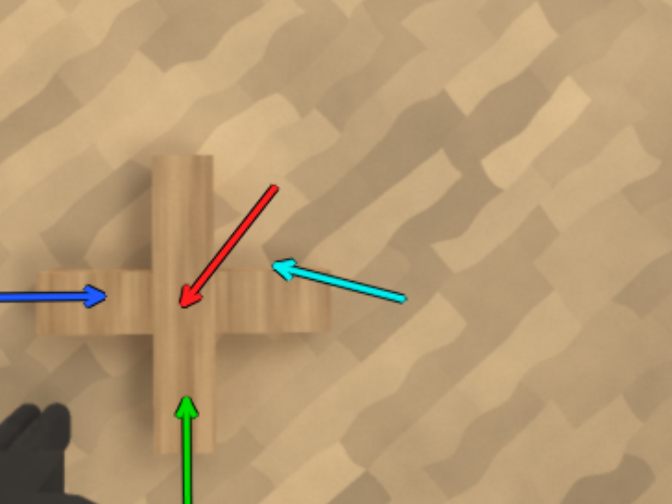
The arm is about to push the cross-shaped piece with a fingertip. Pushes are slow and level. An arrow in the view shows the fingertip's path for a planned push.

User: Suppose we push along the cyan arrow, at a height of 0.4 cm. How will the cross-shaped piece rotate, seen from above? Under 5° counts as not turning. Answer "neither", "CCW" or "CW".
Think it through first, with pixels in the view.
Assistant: The push goes from (402, 298) to (276, 266).
In the view, it goes mostly left.
The center of mass is at (184, 300).
The push's line passes above the center of mass.
Pushing left, above the center of mass, turns it counterclockwise.
Answer: CCW
